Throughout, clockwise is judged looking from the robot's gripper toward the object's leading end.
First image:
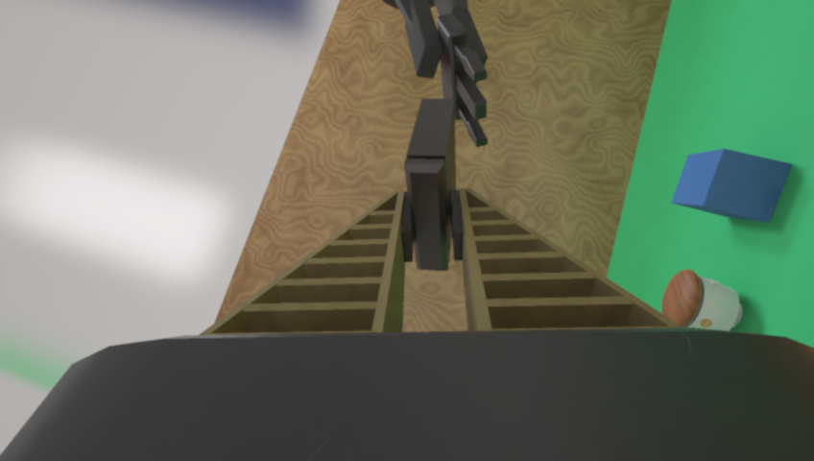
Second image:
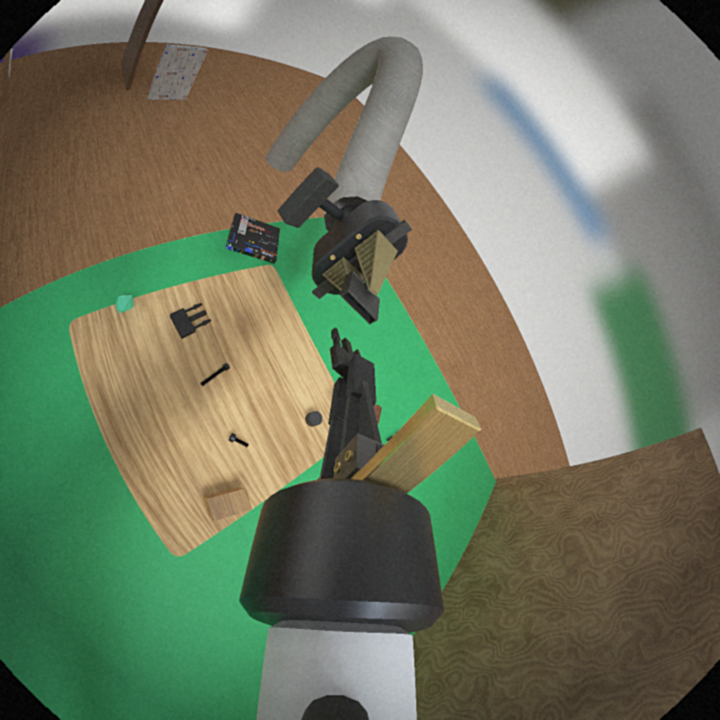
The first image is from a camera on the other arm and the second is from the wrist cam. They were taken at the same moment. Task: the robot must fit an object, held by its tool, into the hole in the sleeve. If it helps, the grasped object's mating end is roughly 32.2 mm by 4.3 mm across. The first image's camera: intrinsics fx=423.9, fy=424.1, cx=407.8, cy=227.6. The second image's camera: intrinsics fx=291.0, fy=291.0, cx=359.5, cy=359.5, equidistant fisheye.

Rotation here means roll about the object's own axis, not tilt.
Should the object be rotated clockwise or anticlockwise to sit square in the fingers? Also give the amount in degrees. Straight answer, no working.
21° anticlockwise
